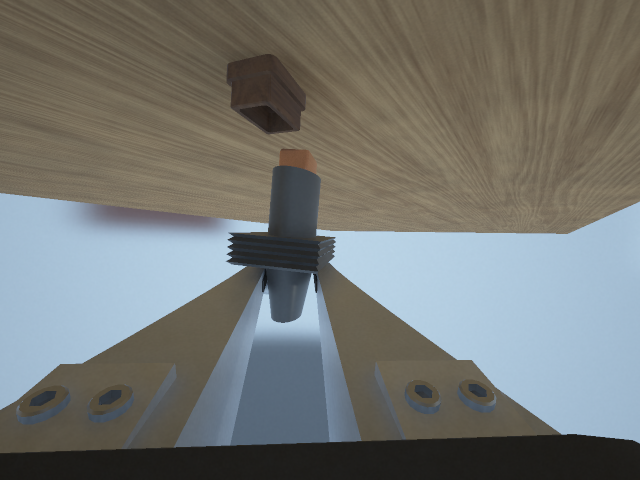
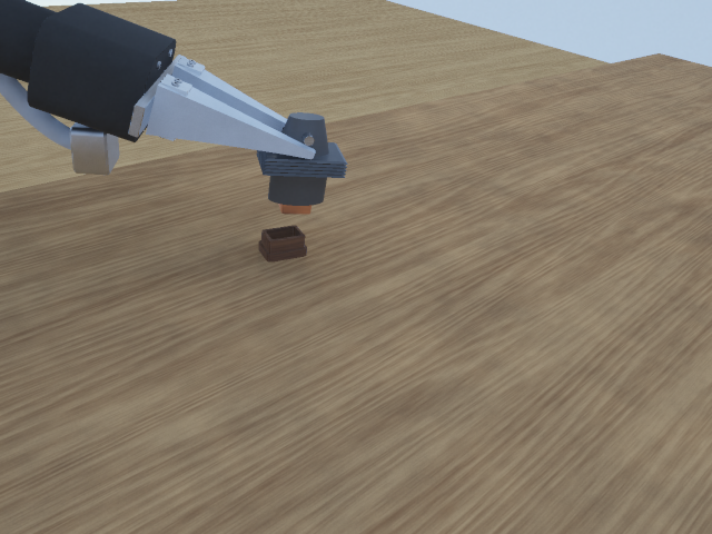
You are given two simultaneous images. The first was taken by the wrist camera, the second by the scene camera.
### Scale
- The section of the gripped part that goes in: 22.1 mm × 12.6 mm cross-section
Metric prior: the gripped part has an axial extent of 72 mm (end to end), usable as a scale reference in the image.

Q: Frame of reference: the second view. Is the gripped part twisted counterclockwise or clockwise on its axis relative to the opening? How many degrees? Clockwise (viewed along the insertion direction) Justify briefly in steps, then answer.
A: Across its tip, its midline runs from [280, 209] to [308, 210]
Matched to the opening, that would run from [281, 211] to [307, 208]
So it's rolled about 12° clockwise
Answer: Clockwise, 12°
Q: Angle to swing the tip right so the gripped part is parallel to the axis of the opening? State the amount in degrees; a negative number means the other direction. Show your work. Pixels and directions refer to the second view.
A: Tip at [294, 209]
50 mm back along its center line: [302, 147]
If it were straight, that would be at [298, 145]
The difference has a component of 4.5 px right
At about 1.45 px/mm, that's 4.5 / 1.45 = 3.1 mm
Its rear end leans asin(3.1 / 50) = 4° that way, so its tip points left
Answer: +4
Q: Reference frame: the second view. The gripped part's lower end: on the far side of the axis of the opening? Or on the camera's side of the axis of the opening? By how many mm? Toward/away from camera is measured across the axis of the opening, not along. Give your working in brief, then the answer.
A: The second view: tip at [294, 209], opening at [283, 232]
The first view: tip at [300, 156], opening at [267, 120]
Let g be the gap along the axis, d the offset away from the second view's camera, and s the offset to the right in the second view
s ≈ 7.1 mm
In the second view it looks 17.2 mm out along the axis: 0.88 g + 0.48 d = 17.2
In the first view it looks 14.9 mm across the axis (right is positive): 0.99 d + 0.15 s = 14.9
Solving: g = 11.9 mm, d = 14.0 mm
Answer: Far side, 14.0 mm
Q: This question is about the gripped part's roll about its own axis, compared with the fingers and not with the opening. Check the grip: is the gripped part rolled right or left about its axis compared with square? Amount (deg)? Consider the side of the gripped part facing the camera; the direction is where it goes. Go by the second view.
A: Right, 13°
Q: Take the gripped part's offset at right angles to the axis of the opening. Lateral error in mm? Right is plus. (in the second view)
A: 7.1 mm
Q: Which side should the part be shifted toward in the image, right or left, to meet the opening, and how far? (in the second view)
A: Left, 7.1 mm
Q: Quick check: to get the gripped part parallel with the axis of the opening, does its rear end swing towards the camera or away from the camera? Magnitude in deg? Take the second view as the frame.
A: Away, 2°
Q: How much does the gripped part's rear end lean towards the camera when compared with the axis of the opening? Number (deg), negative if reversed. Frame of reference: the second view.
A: +2
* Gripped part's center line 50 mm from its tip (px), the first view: [290, 266]
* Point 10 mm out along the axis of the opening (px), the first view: [266, 143]
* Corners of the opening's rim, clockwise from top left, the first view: [237, 109], [267, 104], [294, 129], [268, 132]
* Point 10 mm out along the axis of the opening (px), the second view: [284, 220]
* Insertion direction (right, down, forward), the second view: [-0.10, 0.85, 0.52]
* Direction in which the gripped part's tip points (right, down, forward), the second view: [-0.17, 0.82, 0.54]
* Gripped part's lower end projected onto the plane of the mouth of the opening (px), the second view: [293, 224]
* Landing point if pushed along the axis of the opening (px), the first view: [301, 129]
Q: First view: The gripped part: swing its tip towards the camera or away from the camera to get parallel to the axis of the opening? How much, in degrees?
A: Away, 4°
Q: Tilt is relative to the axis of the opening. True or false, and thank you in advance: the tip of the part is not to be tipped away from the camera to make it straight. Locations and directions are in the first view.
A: False
